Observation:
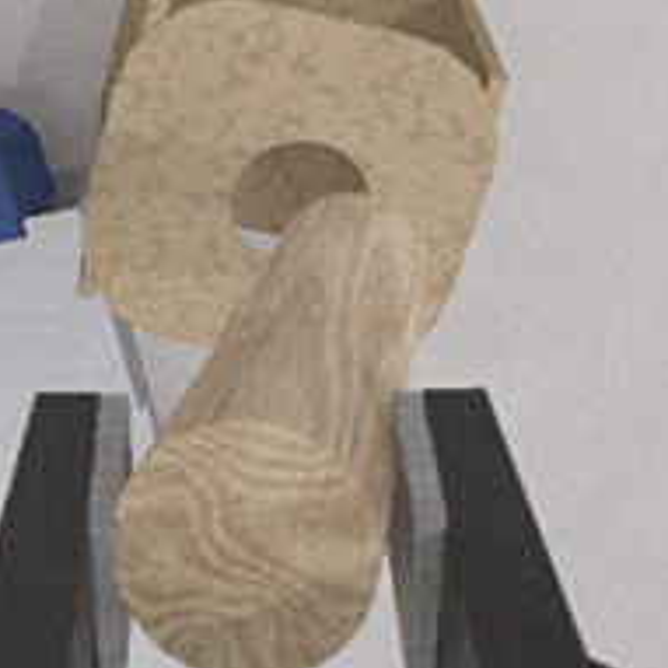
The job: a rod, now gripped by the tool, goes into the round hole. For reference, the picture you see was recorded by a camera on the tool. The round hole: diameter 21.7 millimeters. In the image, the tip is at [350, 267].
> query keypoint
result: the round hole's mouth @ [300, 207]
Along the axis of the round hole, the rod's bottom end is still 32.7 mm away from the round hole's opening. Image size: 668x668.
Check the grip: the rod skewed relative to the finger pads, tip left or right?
right
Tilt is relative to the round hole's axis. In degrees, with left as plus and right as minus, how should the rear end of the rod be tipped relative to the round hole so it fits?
-6°
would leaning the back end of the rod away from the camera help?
yes
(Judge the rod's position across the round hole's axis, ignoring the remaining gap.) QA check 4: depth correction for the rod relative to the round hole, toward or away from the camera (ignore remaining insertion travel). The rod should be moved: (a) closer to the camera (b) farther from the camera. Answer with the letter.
b
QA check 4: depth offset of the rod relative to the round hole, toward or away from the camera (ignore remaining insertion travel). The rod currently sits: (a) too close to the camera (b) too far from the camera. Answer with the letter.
a
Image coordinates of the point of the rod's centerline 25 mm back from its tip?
[335, 308]
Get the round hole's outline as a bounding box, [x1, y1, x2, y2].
[231, 143, 371, 269]
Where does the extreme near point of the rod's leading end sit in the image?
[343, 193]
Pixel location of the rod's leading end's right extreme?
[425, 259]
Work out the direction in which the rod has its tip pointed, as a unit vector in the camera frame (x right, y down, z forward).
[0.15, -0.16, 0.98]
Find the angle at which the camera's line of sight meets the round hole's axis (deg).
26
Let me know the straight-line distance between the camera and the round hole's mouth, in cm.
26.6 cm
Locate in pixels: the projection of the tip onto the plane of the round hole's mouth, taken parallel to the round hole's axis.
[334, 168]
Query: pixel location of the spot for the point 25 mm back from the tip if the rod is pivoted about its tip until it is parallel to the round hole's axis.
[365, 362]
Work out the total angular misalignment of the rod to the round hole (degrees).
18
